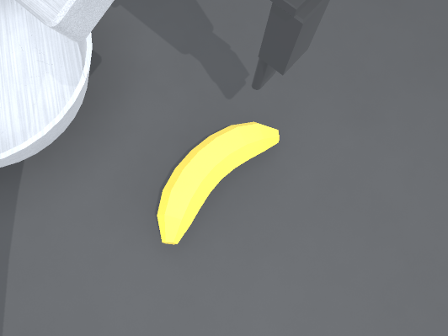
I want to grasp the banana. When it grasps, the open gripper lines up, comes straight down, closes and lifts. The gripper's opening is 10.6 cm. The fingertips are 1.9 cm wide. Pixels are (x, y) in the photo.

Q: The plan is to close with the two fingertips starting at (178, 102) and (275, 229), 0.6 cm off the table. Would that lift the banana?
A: Yes.
